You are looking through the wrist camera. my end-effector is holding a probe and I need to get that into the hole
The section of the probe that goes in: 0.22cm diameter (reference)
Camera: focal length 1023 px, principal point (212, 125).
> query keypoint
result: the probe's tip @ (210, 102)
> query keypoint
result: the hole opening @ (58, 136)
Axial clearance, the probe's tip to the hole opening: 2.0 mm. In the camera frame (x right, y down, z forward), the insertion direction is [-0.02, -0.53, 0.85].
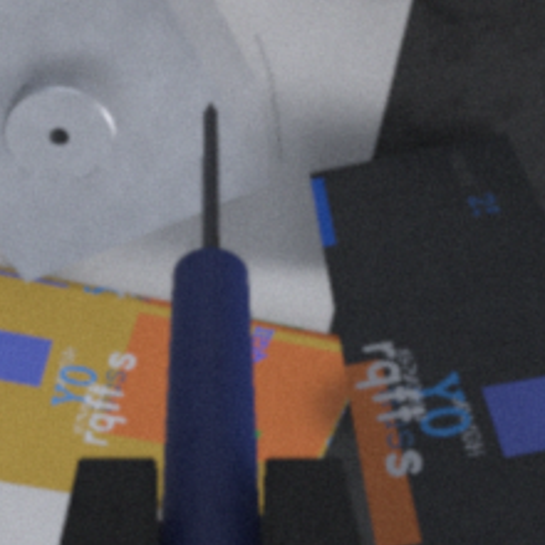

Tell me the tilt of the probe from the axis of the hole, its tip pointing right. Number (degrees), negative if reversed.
1

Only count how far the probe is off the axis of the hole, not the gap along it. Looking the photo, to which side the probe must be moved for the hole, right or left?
Left

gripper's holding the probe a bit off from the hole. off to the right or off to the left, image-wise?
to the right

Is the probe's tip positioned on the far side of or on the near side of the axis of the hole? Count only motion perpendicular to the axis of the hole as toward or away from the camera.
Near side

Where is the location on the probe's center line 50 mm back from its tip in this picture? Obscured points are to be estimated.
(210, 353)

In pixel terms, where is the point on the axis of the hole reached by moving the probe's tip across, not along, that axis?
(57, 144)

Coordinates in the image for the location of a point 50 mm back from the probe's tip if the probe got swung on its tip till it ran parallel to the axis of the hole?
(221, 351)

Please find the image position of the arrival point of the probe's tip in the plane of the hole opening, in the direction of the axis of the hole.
(210, 95)
